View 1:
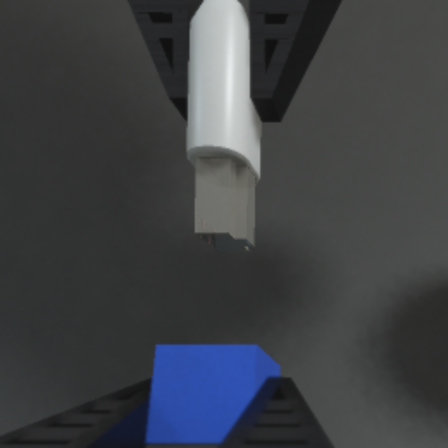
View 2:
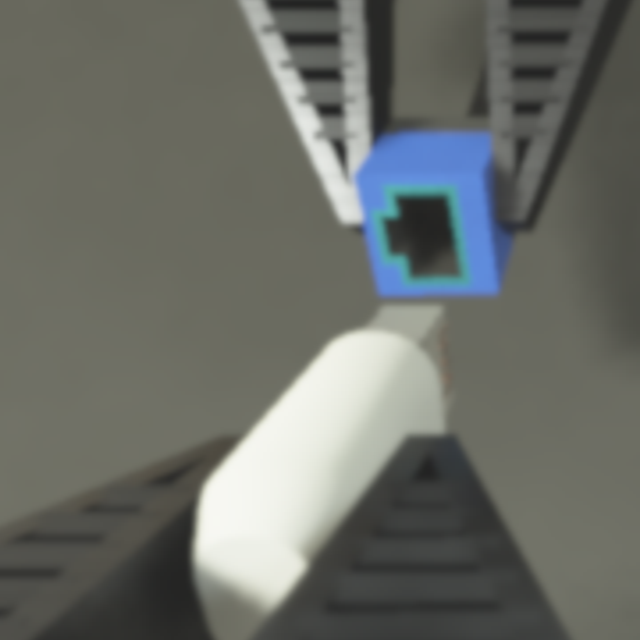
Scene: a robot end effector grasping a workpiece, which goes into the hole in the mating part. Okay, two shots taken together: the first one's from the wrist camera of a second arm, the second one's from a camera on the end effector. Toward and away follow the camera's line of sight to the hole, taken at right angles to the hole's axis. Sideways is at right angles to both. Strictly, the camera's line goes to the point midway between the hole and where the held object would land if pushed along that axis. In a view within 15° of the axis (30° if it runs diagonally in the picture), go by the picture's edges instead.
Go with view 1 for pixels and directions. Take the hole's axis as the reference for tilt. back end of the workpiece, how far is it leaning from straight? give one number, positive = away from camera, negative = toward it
-9°

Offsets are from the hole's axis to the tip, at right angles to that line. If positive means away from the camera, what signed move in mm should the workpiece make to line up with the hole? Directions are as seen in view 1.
-5 mm

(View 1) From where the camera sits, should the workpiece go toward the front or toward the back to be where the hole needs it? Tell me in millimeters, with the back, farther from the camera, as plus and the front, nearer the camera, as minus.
-5 mm

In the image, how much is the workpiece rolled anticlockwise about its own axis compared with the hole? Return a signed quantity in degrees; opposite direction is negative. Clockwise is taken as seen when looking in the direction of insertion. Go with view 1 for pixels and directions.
-1

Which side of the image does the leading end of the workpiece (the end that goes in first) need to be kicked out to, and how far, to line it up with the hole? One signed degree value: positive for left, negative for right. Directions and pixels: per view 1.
3°
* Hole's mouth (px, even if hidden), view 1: (224, 356)
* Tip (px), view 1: (223, 244)
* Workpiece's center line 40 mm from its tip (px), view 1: (227, 52)
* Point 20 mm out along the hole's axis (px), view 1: (232, 255)
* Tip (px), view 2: (420, 352)
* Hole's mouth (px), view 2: (428, 236)
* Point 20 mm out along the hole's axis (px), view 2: (395, 308)
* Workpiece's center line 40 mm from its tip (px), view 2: (296, 547)
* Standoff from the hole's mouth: 24 mm
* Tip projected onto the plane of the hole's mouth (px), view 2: (457, 261)
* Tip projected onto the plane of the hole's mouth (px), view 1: (214, 360)
